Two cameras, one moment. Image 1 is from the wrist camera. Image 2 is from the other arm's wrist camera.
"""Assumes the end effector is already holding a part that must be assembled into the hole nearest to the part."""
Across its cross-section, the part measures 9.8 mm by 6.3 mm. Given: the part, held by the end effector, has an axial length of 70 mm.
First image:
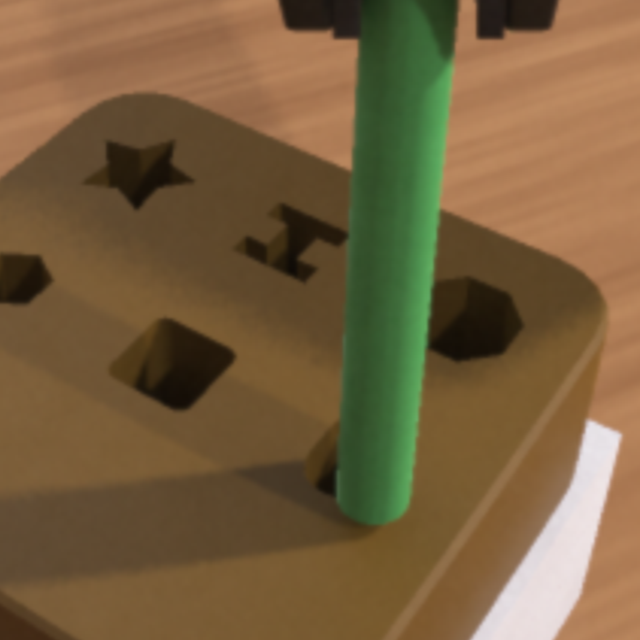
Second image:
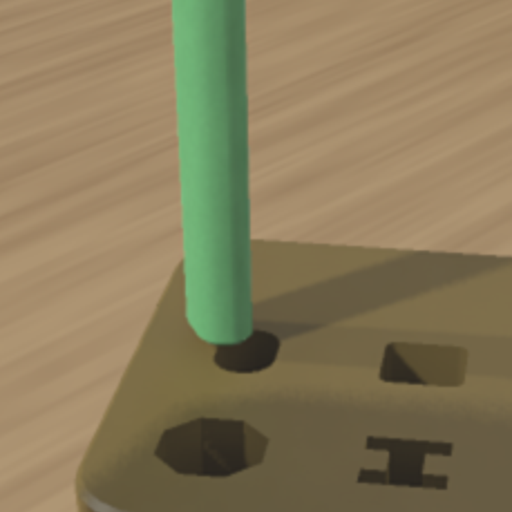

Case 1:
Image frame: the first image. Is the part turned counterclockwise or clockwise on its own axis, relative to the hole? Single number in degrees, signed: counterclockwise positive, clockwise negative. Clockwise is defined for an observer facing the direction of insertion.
30
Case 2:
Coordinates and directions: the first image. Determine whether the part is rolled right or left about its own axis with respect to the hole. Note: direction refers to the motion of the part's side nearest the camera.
right
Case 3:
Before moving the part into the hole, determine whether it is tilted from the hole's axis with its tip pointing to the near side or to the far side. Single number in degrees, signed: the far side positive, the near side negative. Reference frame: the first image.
0
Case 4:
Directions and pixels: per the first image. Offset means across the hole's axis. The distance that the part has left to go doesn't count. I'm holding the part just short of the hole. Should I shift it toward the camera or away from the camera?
I should shift it away from the camera.
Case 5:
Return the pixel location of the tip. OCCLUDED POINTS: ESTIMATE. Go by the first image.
[373, 485]
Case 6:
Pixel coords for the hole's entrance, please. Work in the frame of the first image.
[353, 454]
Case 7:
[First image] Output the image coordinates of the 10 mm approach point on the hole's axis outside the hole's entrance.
[357, 380]
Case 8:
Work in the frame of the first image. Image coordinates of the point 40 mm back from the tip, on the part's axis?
[399, 124]
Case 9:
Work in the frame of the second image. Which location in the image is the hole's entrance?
[247, 350]
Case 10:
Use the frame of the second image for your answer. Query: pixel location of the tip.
[219, 328]
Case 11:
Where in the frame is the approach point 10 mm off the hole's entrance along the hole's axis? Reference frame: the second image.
[245, 269]
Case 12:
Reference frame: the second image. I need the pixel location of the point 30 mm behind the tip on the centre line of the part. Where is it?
[210, 67]
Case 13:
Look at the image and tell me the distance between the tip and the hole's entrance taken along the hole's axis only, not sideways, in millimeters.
1.1 mm
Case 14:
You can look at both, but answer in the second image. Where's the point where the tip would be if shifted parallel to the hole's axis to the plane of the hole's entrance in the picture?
[220, 337]
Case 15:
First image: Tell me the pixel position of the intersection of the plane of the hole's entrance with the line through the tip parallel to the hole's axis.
[372, 492]
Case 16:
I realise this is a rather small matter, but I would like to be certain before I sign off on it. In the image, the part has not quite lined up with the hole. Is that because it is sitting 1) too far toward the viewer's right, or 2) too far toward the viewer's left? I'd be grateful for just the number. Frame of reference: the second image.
2
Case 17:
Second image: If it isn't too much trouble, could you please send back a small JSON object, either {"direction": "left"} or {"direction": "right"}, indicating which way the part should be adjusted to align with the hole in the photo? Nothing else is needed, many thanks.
{"direction": "right"}
